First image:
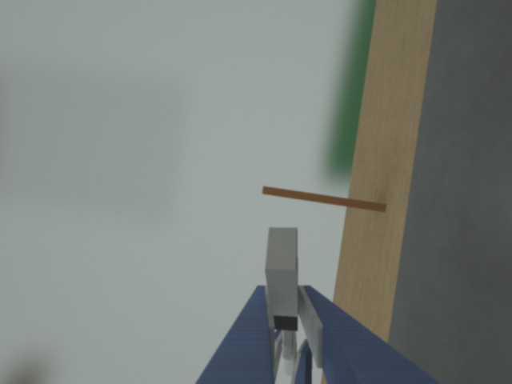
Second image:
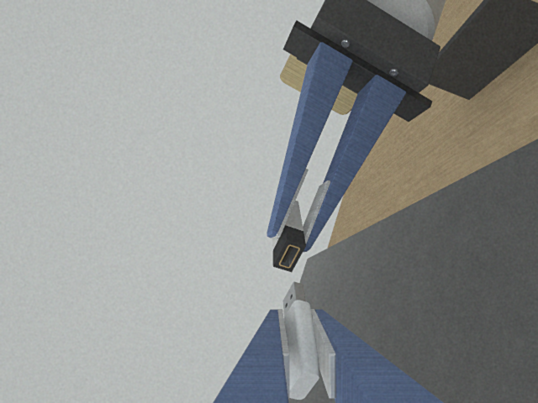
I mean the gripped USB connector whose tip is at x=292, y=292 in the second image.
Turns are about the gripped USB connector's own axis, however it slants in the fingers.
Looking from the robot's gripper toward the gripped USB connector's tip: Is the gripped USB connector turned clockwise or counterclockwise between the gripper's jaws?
Clockwise
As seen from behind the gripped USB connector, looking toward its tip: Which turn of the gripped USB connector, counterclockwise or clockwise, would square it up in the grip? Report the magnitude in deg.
21° counterclockwise
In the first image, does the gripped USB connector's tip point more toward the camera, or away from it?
Toward
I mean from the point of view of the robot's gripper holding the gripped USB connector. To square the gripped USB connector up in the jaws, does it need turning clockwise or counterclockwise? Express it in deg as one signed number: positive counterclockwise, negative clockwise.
21
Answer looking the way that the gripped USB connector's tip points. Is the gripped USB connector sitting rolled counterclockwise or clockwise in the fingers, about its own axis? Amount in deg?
21° clockwise
